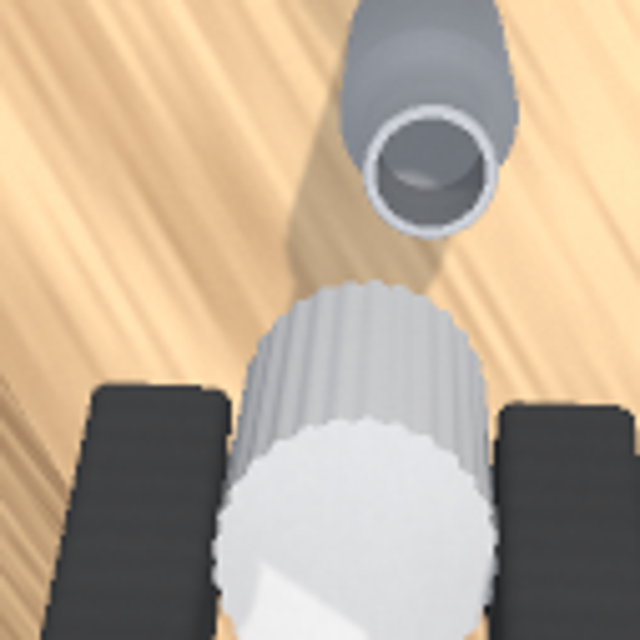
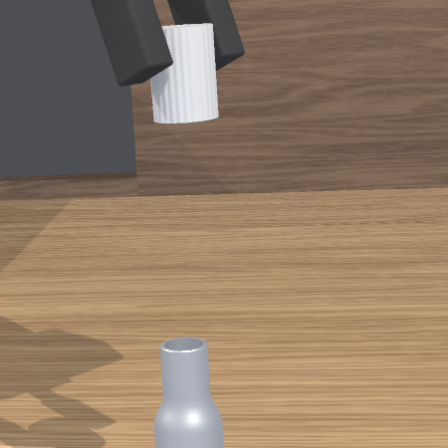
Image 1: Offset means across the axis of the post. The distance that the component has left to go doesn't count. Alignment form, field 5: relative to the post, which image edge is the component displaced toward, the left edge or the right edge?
Left edge

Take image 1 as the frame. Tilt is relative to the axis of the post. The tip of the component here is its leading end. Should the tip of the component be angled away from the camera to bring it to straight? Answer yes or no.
yes

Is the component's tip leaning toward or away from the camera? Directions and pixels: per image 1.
It's leaning toward the camera.
